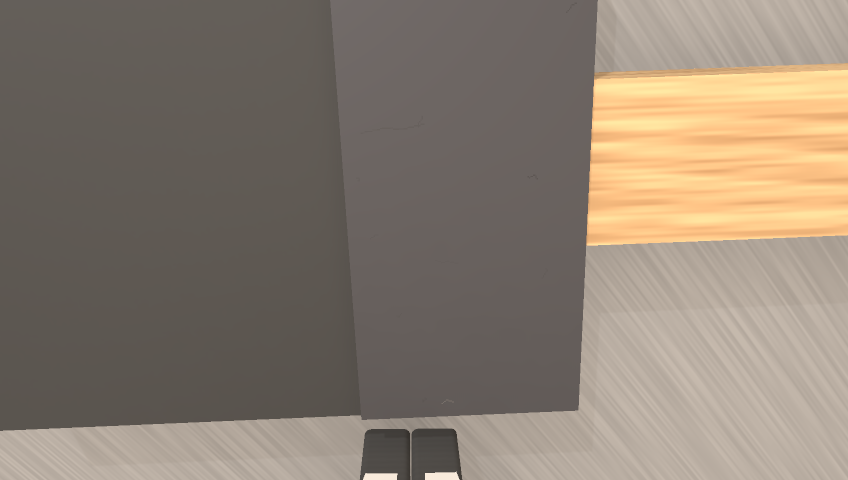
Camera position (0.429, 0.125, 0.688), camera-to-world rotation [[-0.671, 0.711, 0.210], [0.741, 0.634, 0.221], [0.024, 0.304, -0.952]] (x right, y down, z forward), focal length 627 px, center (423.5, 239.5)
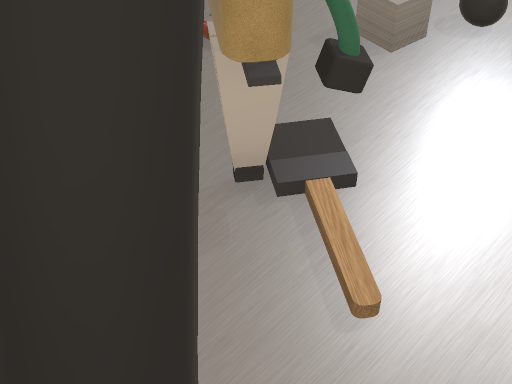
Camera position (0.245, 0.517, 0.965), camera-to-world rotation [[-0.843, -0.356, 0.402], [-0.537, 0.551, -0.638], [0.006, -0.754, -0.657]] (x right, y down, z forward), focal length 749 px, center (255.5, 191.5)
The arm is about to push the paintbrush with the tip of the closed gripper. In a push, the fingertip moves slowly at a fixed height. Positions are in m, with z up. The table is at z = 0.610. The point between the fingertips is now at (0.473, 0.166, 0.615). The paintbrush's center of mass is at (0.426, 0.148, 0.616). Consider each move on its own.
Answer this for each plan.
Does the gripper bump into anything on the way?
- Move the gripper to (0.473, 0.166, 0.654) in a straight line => No
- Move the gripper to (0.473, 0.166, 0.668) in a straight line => No
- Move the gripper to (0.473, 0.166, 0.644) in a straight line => No
